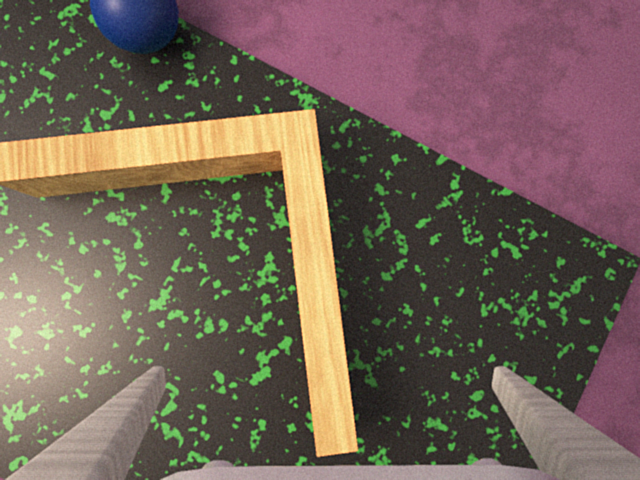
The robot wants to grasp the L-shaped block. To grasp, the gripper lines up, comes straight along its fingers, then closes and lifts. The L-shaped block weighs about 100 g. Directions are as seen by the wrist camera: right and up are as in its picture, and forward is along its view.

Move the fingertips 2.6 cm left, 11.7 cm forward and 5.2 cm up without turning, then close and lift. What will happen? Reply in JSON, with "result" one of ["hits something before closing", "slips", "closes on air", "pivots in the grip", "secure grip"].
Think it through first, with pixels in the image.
Open fingertips: (193, 201) and (352, 203)
Their height above the table: 1.0 cm
Way in: clear.
The fingers overlap it by 2.8 cm from their tips.
Width at the pads: 1.9 cm
Once gripped, the pads press on it about 5° from head-on.
Weight: about 100 g
Center of mass: (238, 221)
The pads can hold that.
Answer: {"result": "secure grip"}
